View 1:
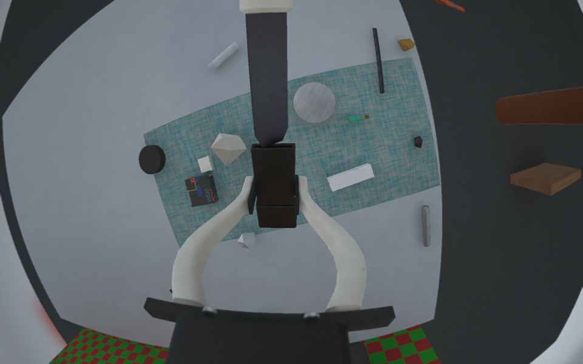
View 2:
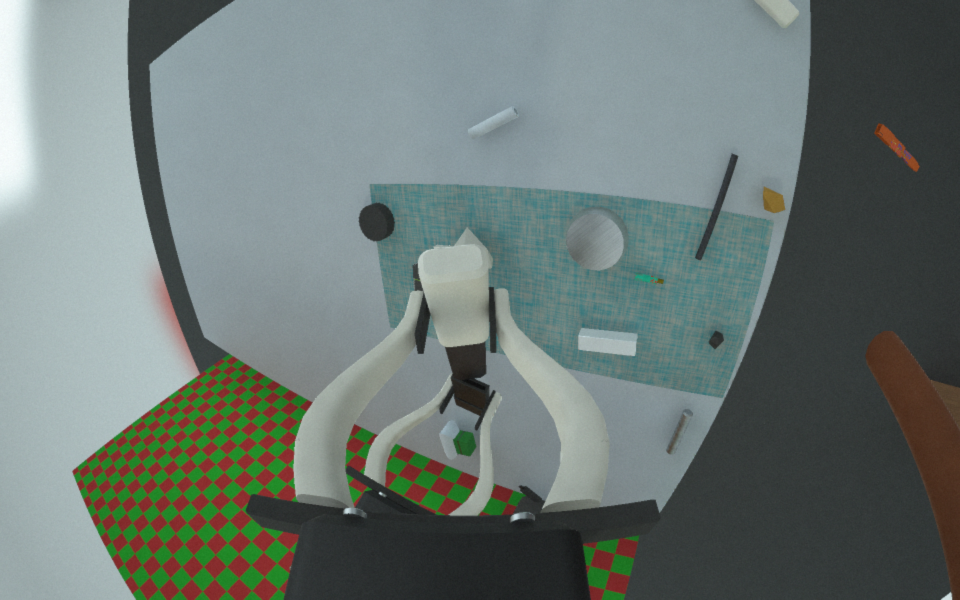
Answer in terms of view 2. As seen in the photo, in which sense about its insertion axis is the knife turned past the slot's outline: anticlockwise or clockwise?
anticlockwise

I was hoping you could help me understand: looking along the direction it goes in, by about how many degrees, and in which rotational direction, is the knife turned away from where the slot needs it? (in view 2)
33° counterclockwise

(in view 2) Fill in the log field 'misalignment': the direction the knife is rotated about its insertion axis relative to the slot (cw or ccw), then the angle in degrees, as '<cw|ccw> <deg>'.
ccw 33

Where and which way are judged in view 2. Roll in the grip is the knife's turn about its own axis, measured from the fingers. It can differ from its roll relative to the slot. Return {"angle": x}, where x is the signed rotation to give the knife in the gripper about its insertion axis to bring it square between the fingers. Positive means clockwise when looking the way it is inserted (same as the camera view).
{"angle": 7}

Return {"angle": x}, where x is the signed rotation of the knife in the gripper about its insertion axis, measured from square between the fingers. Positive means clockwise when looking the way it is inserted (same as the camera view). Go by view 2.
{"angle": -7}

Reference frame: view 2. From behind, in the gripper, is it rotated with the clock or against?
against

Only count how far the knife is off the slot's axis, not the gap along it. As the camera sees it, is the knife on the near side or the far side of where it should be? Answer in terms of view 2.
the far side
